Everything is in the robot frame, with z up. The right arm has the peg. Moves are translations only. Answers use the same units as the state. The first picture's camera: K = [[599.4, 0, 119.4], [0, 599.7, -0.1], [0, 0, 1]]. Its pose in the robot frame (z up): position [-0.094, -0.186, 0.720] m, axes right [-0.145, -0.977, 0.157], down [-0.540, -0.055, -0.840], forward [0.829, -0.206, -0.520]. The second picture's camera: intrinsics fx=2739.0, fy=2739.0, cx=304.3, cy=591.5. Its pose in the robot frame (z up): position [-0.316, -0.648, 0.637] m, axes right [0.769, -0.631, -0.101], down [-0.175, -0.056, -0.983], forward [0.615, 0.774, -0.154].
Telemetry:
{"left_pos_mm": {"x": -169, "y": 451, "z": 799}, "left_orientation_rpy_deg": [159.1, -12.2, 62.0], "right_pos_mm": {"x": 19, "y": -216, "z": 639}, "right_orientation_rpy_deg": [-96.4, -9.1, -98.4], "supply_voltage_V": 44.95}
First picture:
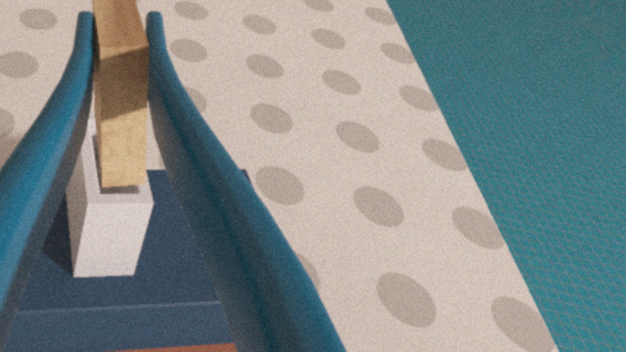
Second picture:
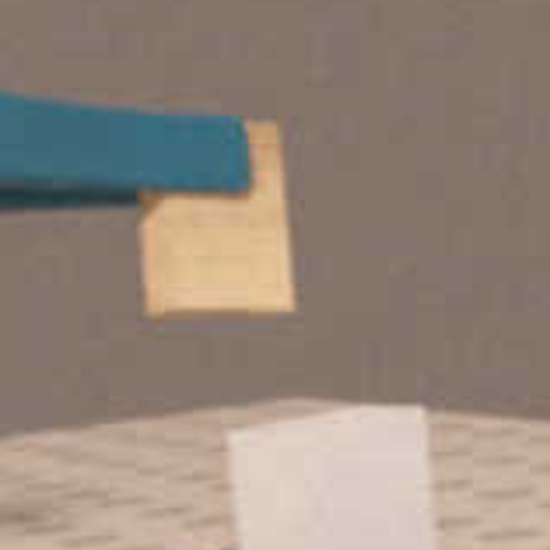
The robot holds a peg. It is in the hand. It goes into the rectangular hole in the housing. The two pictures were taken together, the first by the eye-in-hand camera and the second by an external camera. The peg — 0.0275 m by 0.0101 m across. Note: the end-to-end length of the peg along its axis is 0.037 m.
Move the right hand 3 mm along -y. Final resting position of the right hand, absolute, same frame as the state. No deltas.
{"x": 19, "y": -219, "z": 639}
